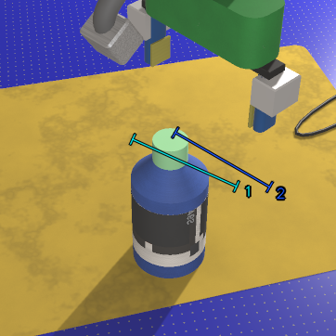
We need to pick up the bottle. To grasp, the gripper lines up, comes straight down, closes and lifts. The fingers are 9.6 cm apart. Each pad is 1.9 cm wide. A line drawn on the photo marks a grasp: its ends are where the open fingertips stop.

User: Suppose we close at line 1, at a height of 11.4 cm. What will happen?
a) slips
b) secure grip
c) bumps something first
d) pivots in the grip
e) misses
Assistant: b
